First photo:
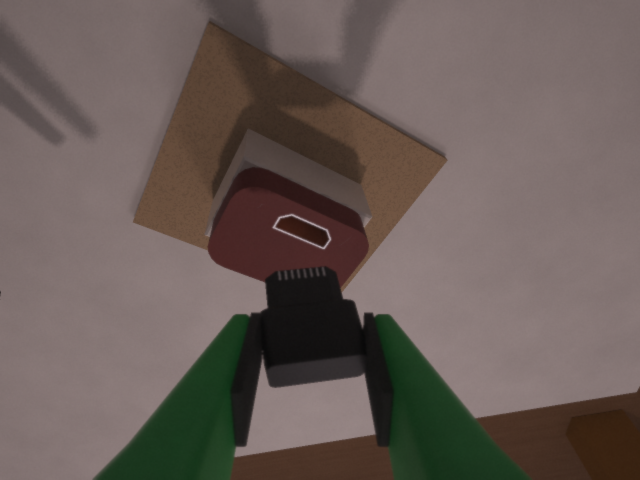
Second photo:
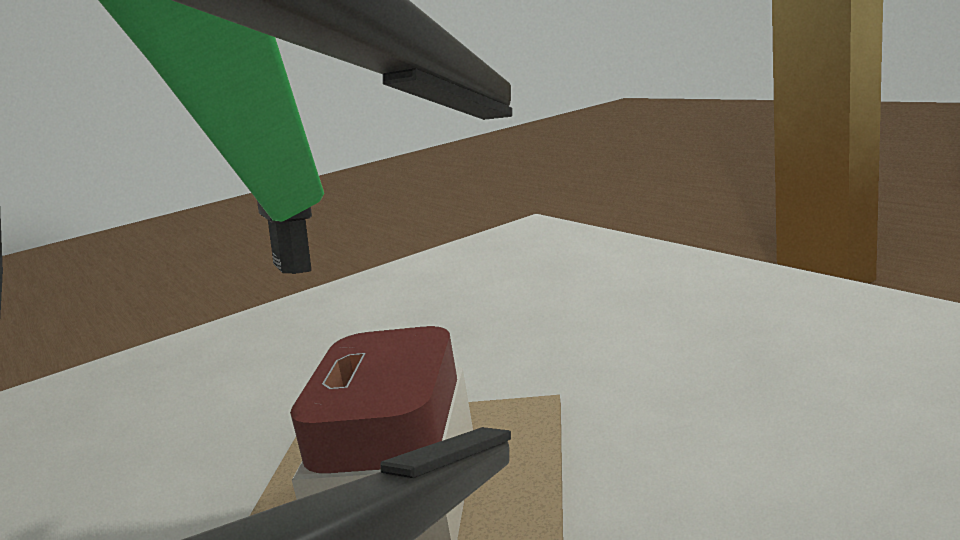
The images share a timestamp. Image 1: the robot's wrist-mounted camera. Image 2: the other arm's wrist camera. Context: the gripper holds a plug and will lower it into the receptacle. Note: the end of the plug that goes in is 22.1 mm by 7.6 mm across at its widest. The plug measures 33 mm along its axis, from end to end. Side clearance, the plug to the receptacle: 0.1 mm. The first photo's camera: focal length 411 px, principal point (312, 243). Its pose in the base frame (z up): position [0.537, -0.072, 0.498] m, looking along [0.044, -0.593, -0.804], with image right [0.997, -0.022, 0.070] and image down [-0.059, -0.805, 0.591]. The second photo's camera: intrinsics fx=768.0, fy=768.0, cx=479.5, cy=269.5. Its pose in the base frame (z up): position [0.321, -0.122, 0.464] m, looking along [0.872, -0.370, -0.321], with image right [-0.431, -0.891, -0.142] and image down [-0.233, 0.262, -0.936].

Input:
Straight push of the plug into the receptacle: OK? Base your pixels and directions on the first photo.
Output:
Not yet. Swing the plug's tail end 4 deg left and 7 deg closer to the camera, pivoting on its leading end. Twist it 30 deg clockwise, as seen from its tail end. Move the plug 3 mm right and 9 mm farther from the camera. Then push it straight in.
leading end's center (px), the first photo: (300, 276)
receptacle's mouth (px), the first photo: (304, 230)
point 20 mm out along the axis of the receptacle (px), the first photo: (307, 262)
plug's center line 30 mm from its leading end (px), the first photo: (316, 362)
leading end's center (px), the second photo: (291, 267)
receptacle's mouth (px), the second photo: (343, 370)
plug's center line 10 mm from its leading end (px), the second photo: (286, 233)
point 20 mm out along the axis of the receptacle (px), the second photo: (330, 311)
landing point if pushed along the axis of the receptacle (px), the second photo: (318, 383)
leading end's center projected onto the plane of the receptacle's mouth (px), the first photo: (296, 212)
